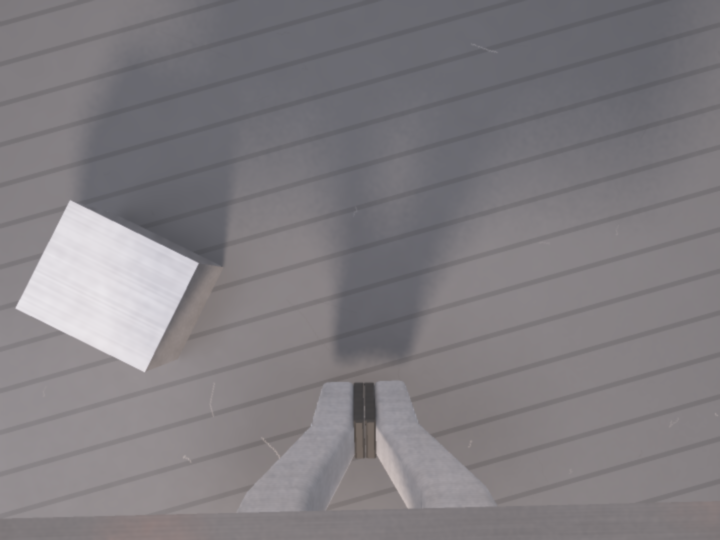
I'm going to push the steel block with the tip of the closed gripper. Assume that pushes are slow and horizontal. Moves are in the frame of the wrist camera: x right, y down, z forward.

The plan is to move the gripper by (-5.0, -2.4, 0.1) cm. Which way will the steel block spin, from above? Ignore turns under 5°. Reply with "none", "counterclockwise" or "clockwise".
none

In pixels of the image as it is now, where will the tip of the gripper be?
(167, 303)

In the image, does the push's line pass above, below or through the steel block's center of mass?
Through it

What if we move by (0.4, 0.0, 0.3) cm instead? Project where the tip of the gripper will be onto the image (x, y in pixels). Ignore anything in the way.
(381, 395)

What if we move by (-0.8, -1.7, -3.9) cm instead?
(323, 355)
